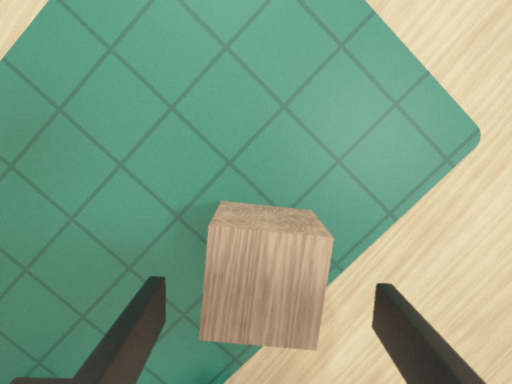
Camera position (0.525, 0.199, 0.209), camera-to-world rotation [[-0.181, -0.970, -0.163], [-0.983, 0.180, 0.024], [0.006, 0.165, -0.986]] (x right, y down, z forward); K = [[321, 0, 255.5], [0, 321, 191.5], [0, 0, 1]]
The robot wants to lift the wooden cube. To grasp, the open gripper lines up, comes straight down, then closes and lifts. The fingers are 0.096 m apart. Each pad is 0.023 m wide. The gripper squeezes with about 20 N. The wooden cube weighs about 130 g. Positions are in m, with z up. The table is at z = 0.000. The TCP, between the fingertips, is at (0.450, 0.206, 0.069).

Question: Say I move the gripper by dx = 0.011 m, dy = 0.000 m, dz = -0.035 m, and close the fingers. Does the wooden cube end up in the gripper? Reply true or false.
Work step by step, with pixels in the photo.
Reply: Open fingertips: (179, 250) and (347, 255)
Their height above the table: 0.034 m
Way in: clear.
The fingers overlap it by 0.026 m from their tips.
Width at the pads: 0.061 m
Once gripped, the pads press on it head-on.
Weight: about 130 g
Center of mass: (262, 266), 0.010 m horizontally from the middle of where it's gripped
The pads can hold that.
Answer: true

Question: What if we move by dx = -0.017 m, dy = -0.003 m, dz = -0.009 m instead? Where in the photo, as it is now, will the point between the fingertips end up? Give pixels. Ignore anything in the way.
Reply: (281, 320)
